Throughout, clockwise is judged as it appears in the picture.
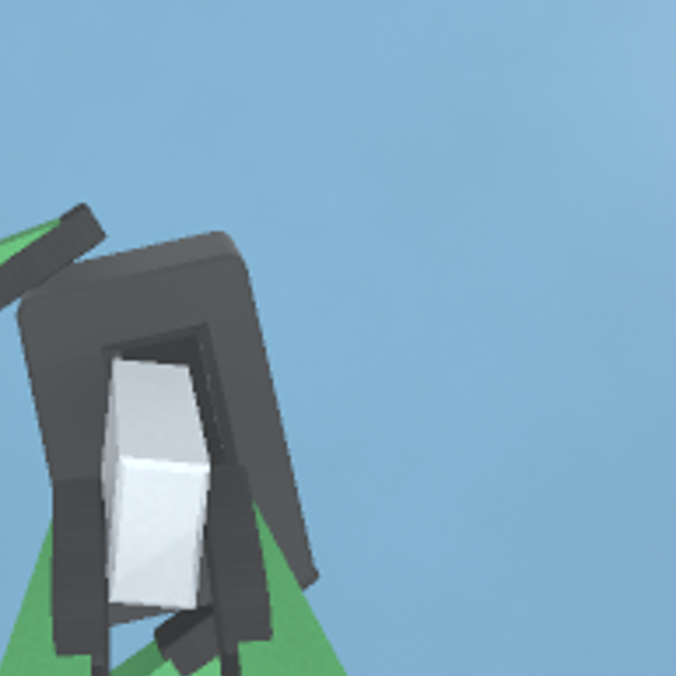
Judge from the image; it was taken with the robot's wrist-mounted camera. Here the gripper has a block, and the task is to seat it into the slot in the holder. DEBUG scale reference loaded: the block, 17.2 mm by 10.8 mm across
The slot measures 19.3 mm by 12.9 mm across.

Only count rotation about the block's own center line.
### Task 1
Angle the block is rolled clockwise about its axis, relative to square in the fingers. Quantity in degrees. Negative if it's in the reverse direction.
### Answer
10

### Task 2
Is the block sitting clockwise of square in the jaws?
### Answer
yes
